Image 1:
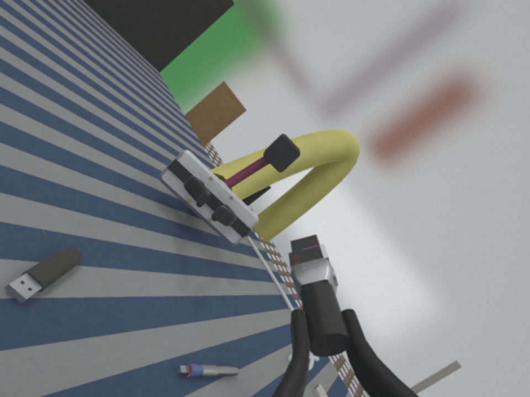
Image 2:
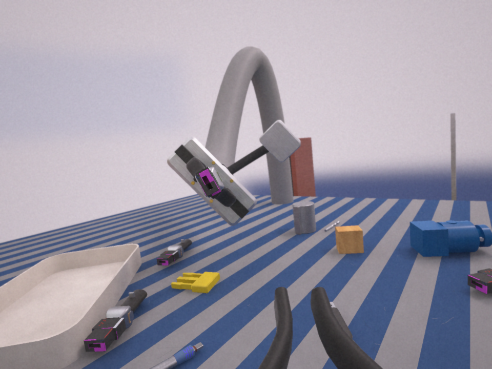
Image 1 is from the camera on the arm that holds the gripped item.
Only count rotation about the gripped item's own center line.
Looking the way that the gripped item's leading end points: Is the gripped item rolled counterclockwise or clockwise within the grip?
Counterclockwise
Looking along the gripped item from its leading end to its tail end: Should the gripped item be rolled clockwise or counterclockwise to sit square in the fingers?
Counterclockwise
